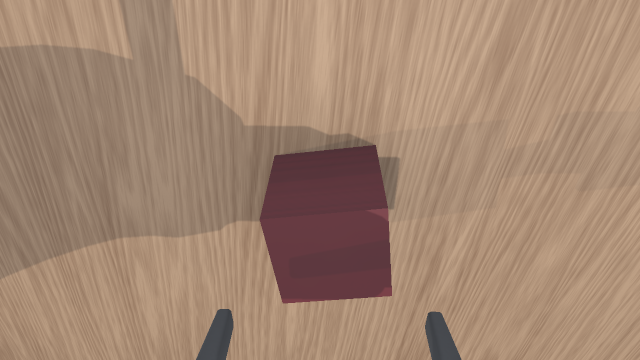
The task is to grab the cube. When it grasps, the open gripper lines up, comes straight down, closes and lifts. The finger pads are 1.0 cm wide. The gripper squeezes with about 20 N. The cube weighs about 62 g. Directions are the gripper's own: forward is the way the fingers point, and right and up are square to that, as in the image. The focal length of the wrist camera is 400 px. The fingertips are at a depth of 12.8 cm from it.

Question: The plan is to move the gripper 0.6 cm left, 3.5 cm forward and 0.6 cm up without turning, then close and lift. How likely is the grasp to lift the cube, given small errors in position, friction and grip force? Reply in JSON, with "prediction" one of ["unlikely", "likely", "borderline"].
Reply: {"prediction": "likely"}

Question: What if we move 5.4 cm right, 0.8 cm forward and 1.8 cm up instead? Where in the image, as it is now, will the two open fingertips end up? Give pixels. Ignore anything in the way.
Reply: (403, 261) and (607, 264)

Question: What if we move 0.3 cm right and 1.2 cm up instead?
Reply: (236, 293) and (441, 295)

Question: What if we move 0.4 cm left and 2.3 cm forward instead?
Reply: (235, 264) and (403, 265)

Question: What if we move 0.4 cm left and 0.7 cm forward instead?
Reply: (225, 299) and (410, 301)

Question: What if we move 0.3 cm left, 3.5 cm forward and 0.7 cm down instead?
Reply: (245, 254) and (399, 256)

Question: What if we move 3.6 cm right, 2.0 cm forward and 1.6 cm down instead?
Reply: (342, 301) and (505, 303)
